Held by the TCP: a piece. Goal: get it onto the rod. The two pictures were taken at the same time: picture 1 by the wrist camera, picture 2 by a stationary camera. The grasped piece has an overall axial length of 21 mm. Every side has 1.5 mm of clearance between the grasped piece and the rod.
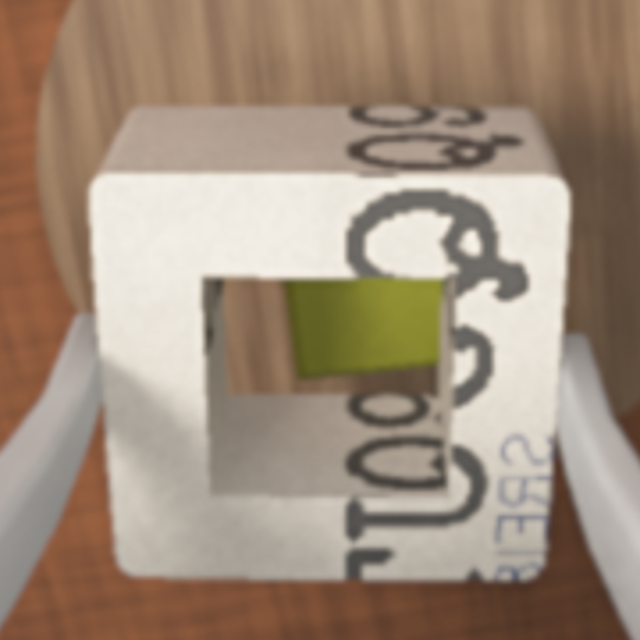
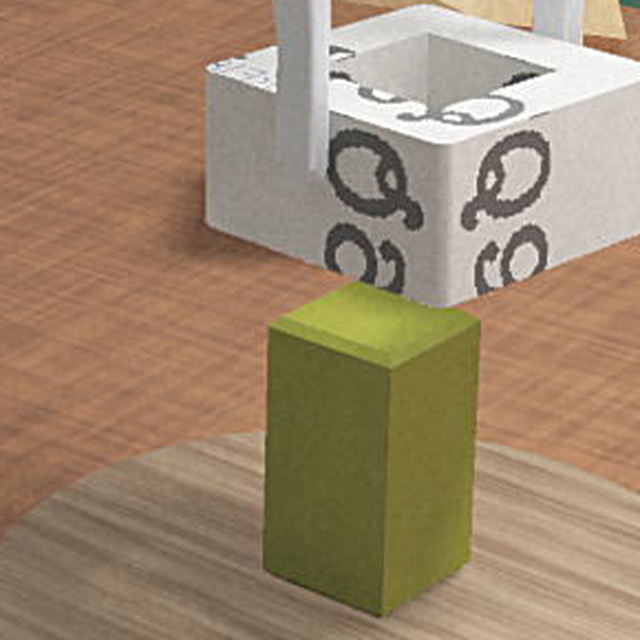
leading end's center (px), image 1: (332, 298)
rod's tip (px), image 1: (371, 298)
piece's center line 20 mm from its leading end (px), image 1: (329, 387)
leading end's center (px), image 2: (430, 225)
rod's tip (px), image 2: (375, 314)
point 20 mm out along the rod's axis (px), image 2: (380, 167)
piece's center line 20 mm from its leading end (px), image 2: (433, 74)
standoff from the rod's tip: 13 mm
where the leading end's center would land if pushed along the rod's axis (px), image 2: (426, 317)
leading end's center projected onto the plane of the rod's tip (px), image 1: (333, 256)
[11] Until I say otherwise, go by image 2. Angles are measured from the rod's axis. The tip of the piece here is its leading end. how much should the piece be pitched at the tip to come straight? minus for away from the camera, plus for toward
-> -2°
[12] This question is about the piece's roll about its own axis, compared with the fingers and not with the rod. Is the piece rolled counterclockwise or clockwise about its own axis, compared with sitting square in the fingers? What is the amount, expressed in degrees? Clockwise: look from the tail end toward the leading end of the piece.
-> counterclockwise, 2°
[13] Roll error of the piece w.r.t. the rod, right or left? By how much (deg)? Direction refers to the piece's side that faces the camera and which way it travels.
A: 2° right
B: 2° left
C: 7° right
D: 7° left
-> D
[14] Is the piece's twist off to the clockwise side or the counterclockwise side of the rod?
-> clockwise
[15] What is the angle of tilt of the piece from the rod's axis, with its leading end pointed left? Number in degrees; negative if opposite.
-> -1
